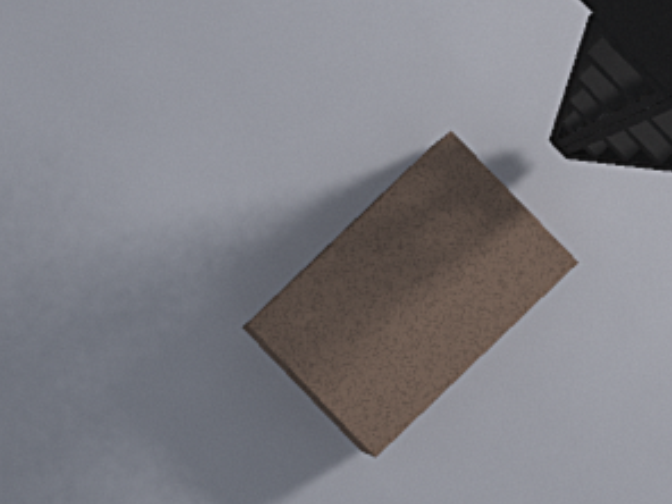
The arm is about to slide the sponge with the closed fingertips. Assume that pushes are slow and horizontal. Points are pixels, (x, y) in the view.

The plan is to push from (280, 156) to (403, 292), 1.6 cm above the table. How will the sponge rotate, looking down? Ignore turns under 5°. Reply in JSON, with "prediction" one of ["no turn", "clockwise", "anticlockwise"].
{"prediction": "no turn"}
